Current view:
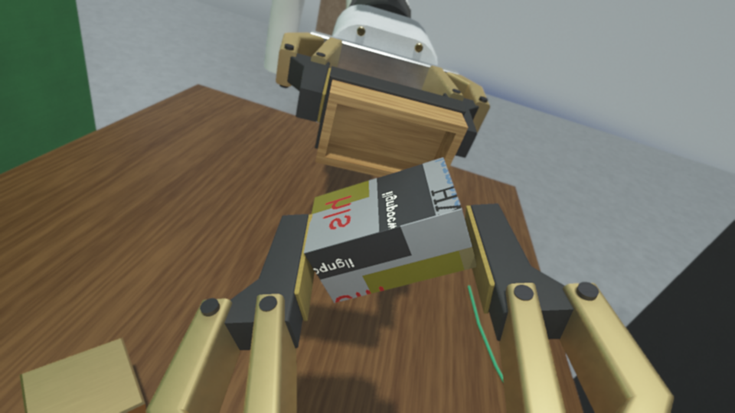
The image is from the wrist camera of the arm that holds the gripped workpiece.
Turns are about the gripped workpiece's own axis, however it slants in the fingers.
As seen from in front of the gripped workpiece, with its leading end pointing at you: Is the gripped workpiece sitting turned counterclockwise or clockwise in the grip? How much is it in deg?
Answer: 15° clockwise
